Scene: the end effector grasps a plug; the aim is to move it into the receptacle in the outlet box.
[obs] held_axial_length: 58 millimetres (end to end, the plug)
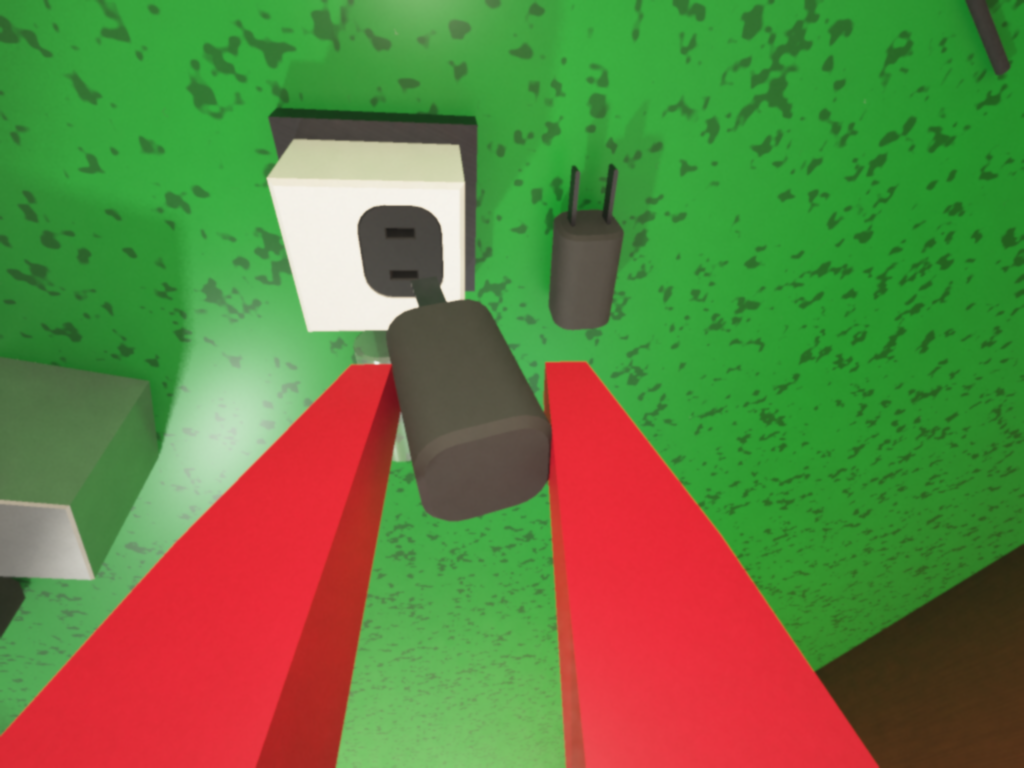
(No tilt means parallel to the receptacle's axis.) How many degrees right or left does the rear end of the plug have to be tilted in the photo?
10.2° left.

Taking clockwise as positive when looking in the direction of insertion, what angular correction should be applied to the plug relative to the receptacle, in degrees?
4.8°

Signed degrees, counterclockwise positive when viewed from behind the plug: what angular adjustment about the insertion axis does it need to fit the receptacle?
-4.8

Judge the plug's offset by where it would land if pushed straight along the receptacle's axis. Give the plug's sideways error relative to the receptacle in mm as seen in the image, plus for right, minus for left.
+7.0 mm

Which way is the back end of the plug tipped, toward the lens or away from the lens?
Toward the lens

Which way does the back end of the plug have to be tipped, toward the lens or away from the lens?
Away from the lens

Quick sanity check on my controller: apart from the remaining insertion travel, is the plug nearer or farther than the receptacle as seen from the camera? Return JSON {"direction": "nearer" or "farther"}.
{"direction": "farther"}
